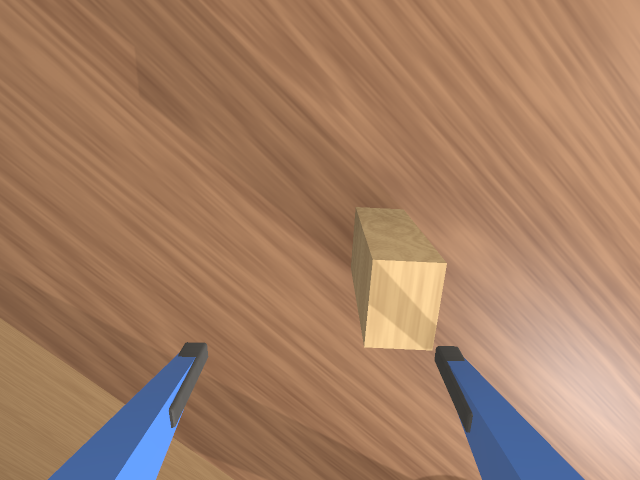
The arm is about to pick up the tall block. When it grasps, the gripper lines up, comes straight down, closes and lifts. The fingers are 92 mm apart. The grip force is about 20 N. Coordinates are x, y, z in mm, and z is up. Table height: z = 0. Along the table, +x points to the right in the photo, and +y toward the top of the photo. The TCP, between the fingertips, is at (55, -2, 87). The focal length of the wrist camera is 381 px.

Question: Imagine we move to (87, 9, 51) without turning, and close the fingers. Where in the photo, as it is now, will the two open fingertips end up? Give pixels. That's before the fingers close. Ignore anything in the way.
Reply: (293, 286) and (483, 289)

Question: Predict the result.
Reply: It's held firmly, and lifts cleanly.
